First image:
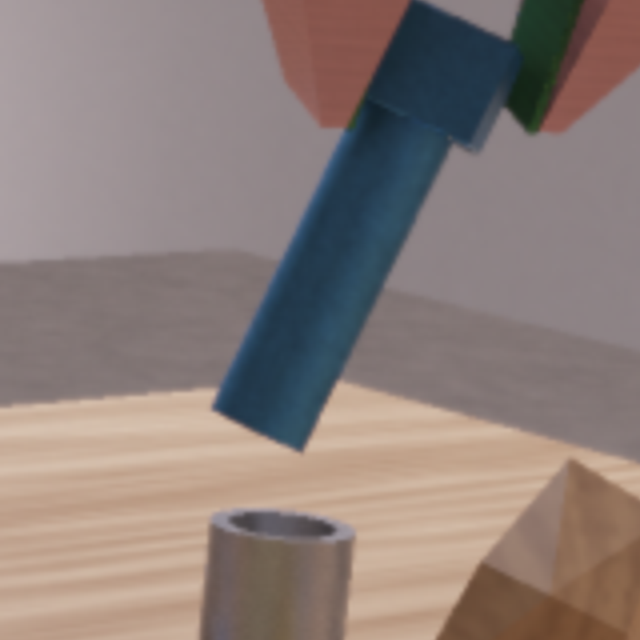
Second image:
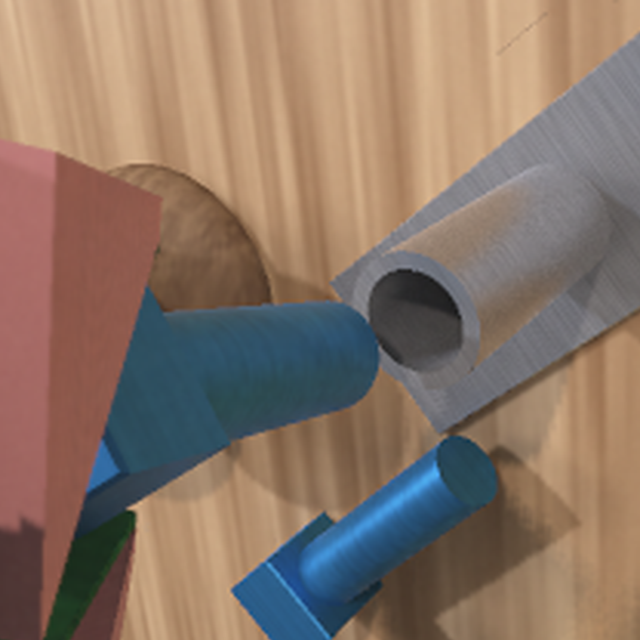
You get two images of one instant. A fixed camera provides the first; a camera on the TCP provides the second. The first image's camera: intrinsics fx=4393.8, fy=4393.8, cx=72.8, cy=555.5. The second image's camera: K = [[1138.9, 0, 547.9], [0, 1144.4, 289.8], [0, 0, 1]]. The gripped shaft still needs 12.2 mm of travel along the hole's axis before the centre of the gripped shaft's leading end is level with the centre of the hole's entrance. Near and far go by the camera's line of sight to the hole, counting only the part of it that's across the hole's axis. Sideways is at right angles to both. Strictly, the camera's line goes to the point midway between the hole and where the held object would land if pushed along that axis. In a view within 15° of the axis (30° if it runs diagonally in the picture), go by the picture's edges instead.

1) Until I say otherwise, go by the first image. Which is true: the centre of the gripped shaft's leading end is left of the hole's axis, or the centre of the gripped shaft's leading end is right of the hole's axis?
left
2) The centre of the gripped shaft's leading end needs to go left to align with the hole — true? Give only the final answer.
no
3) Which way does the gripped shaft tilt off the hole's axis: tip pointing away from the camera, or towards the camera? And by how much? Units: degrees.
towards, 8 degrees
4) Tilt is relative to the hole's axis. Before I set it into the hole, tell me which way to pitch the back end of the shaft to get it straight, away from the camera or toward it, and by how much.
Toward the camera by 8°
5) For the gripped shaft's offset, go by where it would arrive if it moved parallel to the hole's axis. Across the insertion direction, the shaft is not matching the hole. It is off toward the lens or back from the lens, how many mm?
Back from the lens, 3 mm.
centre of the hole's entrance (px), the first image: (282,524)
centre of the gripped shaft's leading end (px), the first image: (256,430)
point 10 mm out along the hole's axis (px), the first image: (289,455)
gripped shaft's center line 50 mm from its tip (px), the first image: (413,106)
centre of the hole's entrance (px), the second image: (414,321)
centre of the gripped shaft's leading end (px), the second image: (328,356)
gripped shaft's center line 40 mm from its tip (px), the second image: (147,388)
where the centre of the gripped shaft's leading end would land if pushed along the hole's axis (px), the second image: (378,322)
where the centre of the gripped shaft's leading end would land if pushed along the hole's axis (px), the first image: (247,516)
